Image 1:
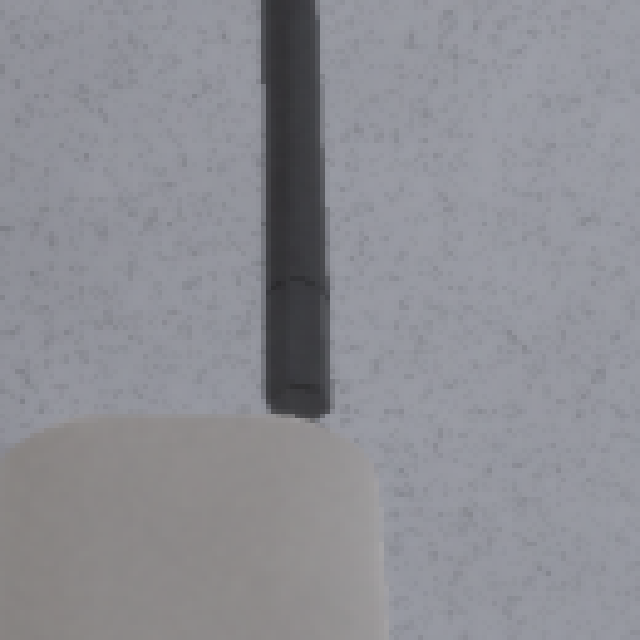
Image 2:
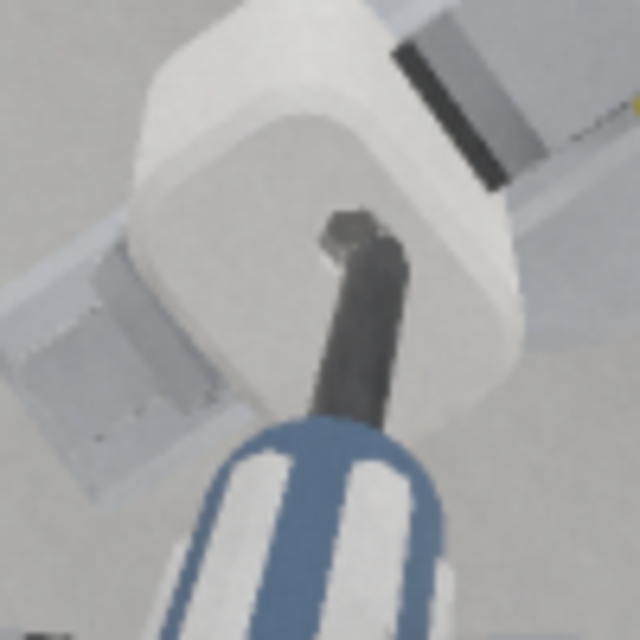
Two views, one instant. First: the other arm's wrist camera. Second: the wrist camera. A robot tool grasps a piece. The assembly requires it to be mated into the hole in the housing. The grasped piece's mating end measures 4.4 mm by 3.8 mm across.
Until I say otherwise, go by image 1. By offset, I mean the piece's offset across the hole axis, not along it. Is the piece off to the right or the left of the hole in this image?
The right
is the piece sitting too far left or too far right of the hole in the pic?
too far right
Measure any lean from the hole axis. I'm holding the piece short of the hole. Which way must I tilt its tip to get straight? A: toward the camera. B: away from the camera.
B
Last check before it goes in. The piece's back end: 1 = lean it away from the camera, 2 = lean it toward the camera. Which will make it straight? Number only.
2
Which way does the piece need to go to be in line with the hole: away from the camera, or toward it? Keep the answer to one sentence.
It needs to go toward the camera.
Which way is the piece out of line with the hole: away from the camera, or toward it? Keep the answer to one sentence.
It is out of line away from the camera.
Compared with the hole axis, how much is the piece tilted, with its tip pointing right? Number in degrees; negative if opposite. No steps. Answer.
-1
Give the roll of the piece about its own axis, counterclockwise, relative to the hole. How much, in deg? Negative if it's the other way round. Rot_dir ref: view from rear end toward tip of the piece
-18
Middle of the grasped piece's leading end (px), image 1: (298, 407)
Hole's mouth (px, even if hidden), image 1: (249, 558)
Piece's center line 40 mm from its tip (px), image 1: (290, 37)
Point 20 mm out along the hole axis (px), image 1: (243, 301)
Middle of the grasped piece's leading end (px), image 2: (379, 261)
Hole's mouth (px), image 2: (353, 241)
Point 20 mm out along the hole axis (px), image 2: (356, 348)
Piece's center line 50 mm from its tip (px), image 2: (332, 483)
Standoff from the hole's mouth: 12.6 mm
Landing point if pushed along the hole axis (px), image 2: (376, 198)
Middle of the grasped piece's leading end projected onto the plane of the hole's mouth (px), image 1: (305, 573)
